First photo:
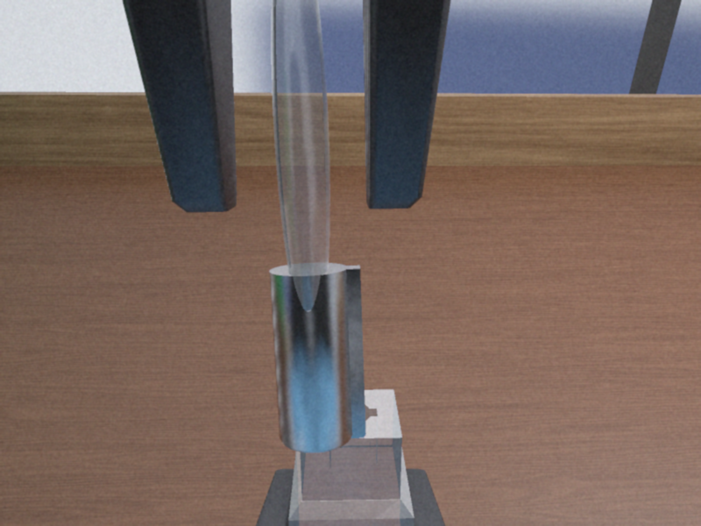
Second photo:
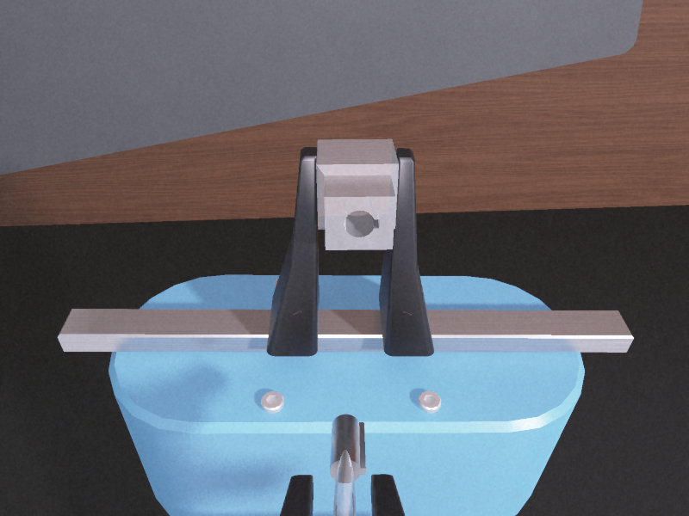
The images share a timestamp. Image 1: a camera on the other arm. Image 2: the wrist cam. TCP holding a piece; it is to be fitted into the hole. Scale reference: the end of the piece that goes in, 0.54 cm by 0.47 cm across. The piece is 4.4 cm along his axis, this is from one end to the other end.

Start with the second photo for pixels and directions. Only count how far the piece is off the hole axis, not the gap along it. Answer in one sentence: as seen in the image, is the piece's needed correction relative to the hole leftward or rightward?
Its needed correction is rightward.

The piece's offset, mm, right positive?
-4.0 mm

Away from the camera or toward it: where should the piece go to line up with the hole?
Toward it

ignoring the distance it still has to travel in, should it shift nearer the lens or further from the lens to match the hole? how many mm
nearer the lens, 28.5 mm

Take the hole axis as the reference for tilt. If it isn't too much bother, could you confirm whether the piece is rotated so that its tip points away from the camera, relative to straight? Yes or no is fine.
Yes

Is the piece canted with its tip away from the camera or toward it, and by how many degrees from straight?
Tip away from the camera, 10°

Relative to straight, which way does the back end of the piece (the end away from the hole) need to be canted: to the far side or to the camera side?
Far side
